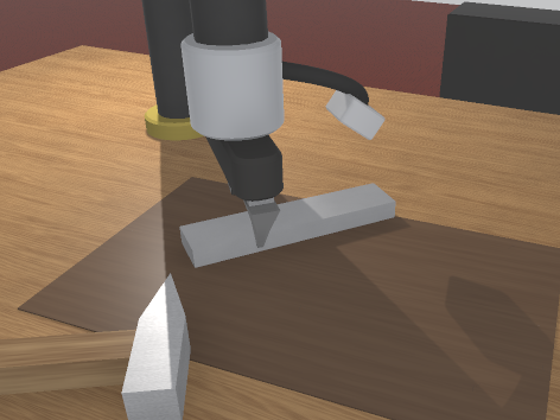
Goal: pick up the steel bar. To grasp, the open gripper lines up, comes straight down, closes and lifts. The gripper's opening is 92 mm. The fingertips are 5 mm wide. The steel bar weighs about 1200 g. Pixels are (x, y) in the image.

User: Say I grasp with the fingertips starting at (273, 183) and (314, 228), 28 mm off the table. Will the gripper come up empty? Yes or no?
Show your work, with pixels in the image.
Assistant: Way in: clear.
Between the pads: nothing. They close 11 mm short of it.
Answer: Yes
